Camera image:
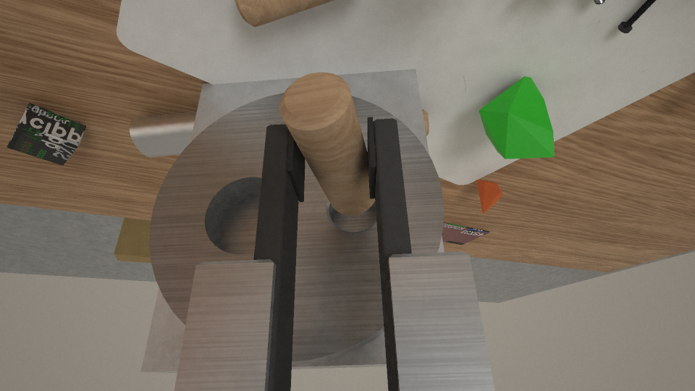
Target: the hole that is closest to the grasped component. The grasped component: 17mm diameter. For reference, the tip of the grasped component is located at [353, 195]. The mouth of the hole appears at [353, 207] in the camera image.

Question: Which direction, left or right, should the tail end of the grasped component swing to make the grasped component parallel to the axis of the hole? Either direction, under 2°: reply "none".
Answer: Right

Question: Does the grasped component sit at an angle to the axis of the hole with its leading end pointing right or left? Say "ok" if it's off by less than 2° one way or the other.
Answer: Right

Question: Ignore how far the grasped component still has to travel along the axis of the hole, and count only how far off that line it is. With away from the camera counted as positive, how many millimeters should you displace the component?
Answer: 1 mm

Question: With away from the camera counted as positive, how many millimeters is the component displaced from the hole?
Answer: -1 mm

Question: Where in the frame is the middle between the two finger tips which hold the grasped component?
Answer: [333, 138]

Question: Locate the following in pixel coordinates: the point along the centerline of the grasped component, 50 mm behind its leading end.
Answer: [313, 97]

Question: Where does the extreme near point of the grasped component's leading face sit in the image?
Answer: [356, 212]

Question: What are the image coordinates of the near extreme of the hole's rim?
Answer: [356, 230]

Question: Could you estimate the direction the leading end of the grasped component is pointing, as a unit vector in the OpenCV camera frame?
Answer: [0.20, 0.45, 0.87]

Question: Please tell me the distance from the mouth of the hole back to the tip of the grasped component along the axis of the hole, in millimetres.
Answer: 12 mm

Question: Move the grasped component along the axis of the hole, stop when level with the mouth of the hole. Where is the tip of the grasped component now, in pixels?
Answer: [355, 209]
